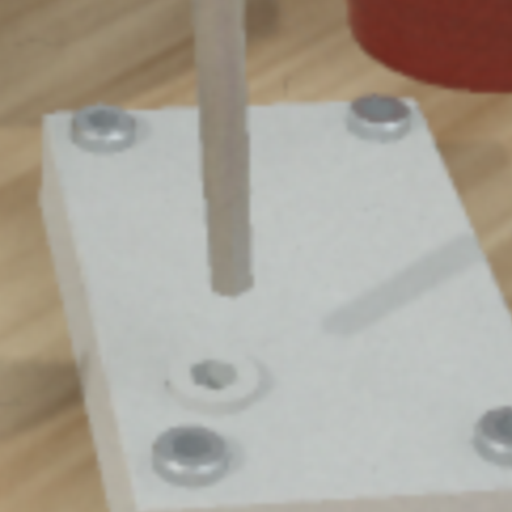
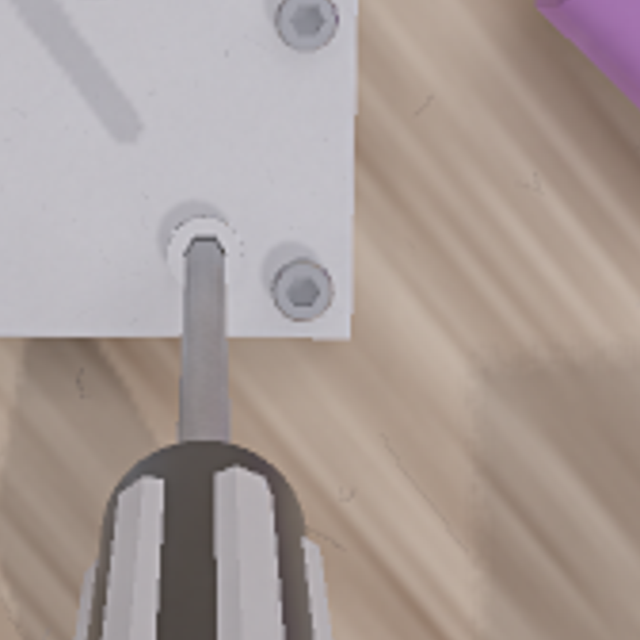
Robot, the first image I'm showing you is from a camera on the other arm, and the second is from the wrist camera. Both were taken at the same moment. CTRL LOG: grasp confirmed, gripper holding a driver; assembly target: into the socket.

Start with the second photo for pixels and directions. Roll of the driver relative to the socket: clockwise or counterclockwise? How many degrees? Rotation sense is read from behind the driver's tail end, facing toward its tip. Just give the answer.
0°
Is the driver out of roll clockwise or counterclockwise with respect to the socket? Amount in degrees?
0°
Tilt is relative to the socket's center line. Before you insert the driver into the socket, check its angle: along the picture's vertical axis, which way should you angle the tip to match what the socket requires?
Down
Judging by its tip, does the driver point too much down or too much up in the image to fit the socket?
up
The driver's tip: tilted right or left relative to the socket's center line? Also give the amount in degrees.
0°
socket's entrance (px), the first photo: (214, 374)
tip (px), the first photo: (231, 286)
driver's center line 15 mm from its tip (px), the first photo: (224, 144)
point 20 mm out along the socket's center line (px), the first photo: (229, 190)
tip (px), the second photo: (205, 257)
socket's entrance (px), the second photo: (204, 254)
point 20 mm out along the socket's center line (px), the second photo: (204, 277)
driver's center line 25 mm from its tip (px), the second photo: (204, 317)
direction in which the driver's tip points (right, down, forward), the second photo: [0.07, -0.29, 0.96]
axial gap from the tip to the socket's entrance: 9.8 mm
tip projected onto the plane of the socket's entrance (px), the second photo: (205, 247)
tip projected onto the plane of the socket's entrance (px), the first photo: (223, 374)
